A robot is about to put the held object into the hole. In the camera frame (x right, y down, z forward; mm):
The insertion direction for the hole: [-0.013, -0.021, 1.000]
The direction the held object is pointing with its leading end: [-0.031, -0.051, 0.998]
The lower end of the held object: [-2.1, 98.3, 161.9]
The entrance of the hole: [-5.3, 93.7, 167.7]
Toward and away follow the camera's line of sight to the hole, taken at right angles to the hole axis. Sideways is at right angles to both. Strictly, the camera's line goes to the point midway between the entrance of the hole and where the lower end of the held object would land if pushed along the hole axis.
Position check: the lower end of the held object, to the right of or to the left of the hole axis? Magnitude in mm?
3.2 mm right
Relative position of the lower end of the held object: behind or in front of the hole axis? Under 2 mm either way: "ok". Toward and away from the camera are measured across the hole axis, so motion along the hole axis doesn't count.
Behind
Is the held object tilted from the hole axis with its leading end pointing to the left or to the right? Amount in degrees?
1° left
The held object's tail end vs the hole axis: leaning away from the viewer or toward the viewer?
Away
